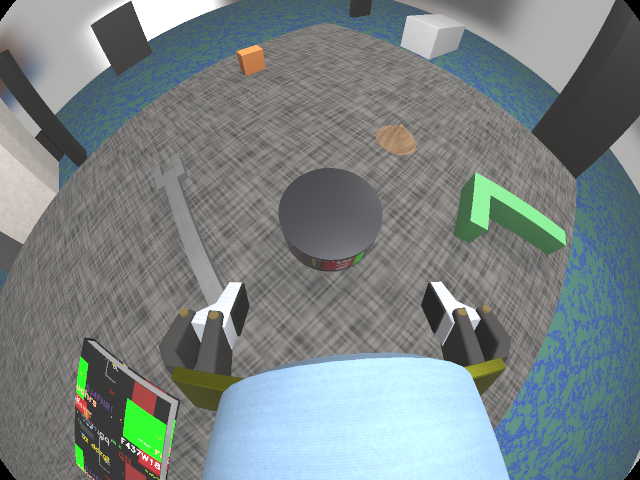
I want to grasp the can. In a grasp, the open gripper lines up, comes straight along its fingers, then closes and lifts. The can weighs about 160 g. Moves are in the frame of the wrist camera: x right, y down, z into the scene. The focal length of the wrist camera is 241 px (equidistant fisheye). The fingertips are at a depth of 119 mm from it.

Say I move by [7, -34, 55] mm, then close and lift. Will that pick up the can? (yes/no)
no

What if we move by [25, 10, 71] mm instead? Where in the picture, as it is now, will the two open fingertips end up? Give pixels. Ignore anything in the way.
[303, 288] and [415, 286]

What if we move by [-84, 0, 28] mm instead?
[154, 278] and [275, 285]

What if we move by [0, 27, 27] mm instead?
[261, 326] and [404, 325]

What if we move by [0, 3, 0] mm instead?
[247, 299] and [423, 298]
